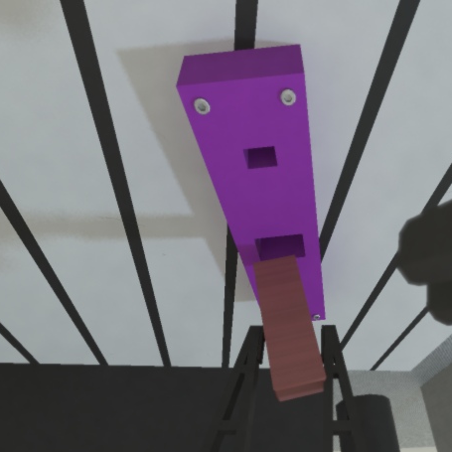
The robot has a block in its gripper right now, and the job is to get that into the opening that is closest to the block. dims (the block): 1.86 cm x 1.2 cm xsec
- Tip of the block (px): (275, 266)
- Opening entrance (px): (280, 248)
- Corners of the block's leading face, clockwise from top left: (254, 262), (293, 254), (295, 271), (259, 278)
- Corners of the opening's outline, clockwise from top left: (253, 238), (302, 233), (305, 256), (260, 261)
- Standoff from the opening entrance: 0.7 cm
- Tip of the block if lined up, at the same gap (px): (281, 260)
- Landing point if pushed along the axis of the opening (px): (275, 255)
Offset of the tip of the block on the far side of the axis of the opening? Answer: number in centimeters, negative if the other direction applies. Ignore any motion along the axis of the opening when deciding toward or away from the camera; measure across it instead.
0.4
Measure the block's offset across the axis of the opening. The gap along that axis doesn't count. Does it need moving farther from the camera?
No.
